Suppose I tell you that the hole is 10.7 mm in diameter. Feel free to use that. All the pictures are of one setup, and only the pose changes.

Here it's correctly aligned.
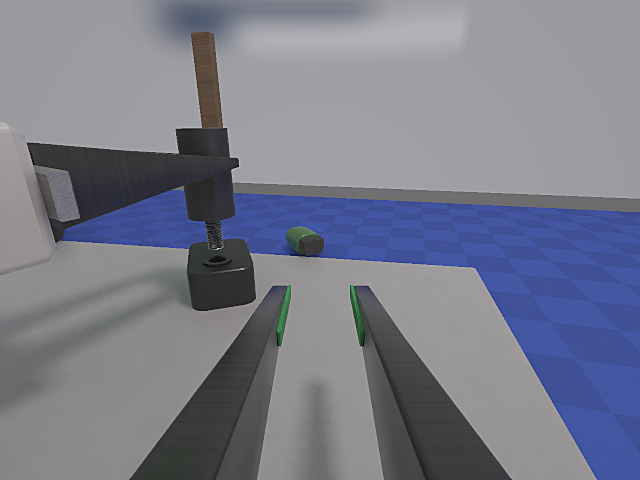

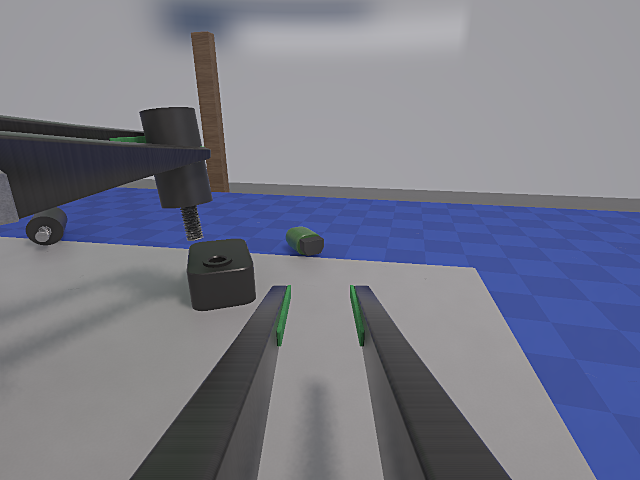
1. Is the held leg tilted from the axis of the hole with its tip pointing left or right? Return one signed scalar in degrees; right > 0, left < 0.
4
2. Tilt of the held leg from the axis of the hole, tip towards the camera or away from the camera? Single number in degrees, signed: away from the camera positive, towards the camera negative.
-5
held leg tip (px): (195, 238)
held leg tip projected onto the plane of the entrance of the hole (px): (199, 265)
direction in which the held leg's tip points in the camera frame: [0.10, 0.95, 0.29]

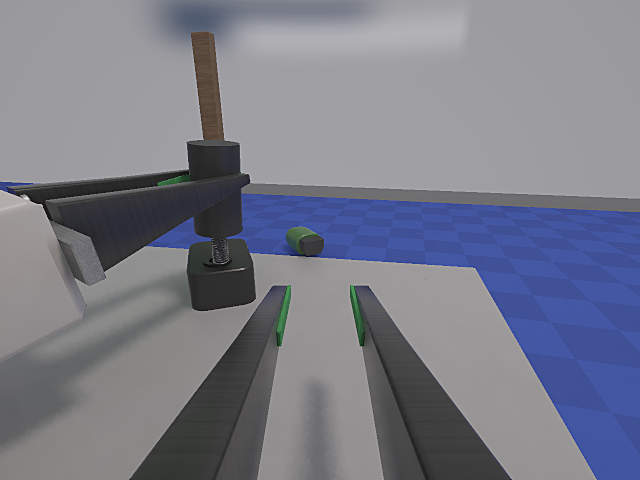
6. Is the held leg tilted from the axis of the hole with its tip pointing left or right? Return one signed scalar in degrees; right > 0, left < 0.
-3
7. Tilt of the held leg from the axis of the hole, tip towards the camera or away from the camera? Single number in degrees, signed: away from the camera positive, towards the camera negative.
3
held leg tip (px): (220, 261)
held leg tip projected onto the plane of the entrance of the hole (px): (221, 262)
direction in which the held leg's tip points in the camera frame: [-0.06, 0.92, 0.38]

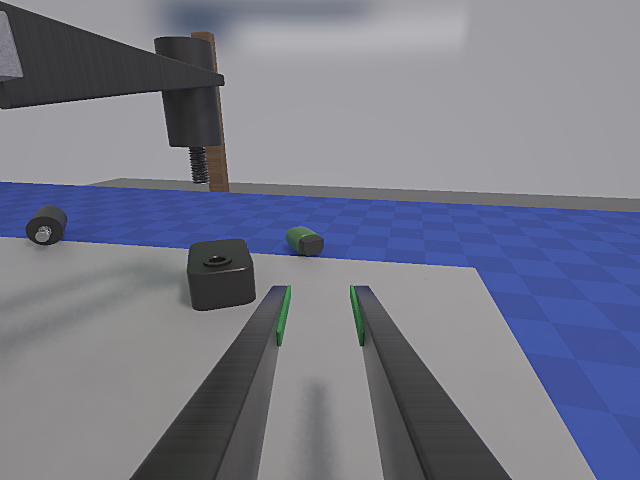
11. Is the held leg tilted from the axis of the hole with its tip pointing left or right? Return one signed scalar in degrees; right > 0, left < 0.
0
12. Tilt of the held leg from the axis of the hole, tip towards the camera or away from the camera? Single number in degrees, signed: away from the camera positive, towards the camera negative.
0
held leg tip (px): (201, 183)
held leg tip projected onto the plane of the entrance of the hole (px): (211, 261)
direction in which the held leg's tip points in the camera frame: [0.01, 0.94, 0.34]
